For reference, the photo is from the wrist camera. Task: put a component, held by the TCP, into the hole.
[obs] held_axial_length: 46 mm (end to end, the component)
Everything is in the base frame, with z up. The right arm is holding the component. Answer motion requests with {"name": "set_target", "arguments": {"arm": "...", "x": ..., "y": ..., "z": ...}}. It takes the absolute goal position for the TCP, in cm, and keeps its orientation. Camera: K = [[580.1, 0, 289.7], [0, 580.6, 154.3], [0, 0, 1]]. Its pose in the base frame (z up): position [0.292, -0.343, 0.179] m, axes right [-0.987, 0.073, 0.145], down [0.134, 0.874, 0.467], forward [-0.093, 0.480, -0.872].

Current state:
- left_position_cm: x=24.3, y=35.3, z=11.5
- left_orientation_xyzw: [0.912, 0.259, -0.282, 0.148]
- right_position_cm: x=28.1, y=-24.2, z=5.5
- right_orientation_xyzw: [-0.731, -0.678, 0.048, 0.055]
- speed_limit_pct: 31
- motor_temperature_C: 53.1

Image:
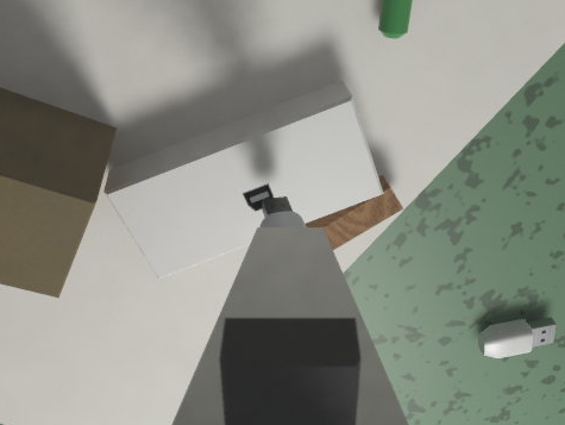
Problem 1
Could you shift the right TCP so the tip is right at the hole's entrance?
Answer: {"name": "set_target", "arguments": {"arm": "right", "x": 28.5, "y": -24.1, "z": 4.7}}
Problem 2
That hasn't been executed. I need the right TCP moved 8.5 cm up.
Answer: {"name": "set_target", "arguments": {"arm": "right", "x": 28.1, "y": -24.2, "z": 14.0}}
